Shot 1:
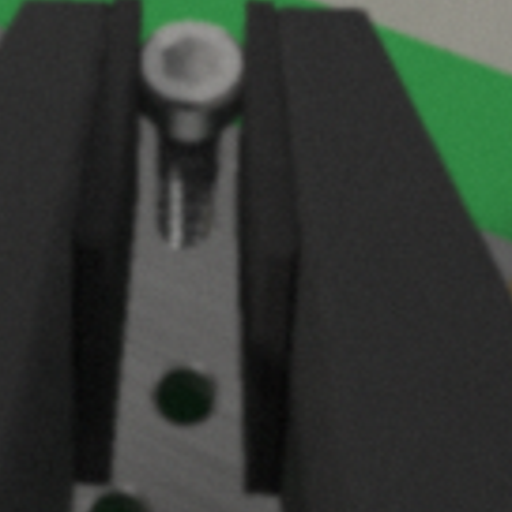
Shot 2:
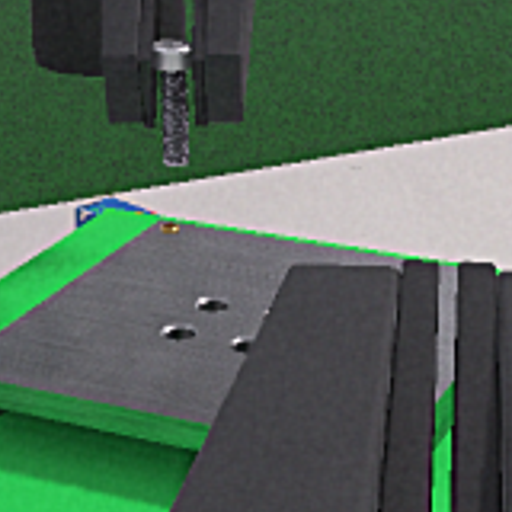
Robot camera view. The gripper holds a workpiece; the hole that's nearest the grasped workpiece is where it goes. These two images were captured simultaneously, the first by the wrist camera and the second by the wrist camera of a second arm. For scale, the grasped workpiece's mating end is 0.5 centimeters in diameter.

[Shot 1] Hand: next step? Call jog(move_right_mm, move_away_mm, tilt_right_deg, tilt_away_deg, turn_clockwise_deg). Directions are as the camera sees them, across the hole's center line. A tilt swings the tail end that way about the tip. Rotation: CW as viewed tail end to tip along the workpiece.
jog(0.5, 0.1, 0, 0, 0)
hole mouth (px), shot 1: (184, 393)
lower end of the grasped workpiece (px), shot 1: (186, 224)
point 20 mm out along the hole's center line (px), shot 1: (188, 303)
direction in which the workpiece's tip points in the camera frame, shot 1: [0.04, 0.62, 0.78]
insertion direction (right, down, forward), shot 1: [0.04, 0.62, 0.78]
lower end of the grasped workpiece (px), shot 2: (176, 162)
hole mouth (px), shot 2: (179, 332)
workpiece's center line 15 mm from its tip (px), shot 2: (173, 84)
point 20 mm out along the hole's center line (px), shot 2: (176, 235)
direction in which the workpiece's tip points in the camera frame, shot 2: [0.00, 0.92, 0.39]
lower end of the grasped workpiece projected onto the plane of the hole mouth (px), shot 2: (182, 331)
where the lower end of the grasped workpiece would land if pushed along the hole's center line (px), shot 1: (180, 394)
